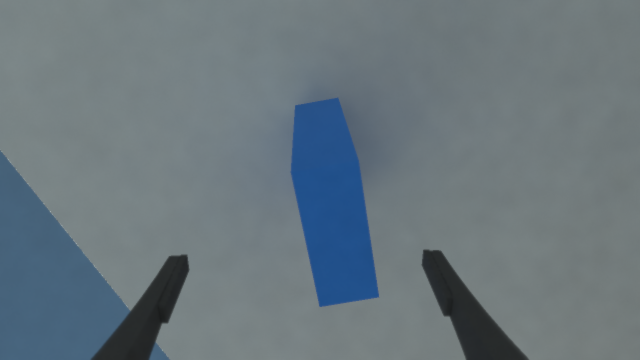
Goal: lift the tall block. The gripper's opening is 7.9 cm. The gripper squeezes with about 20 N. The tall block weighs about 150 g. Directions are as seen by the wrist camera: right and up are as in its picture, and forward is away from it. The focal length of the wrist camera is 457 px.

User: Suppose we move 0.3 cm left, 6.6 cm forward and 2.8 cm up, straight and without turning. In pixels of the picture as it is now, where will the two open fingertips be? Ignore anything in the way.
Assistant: [223, 179] and [386, 176]

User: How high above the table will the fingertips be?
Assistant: 5.6 cm

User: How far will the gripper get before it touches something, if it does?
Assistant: All the way

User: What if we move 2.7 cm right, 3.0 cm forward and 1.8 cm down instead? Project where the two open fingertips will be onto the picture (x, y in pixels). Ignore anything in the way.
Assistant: [278, 293] and [473, 288]

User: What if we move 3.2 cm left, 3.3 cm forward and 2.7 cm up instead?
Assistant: [132, 180] and [326, 177]
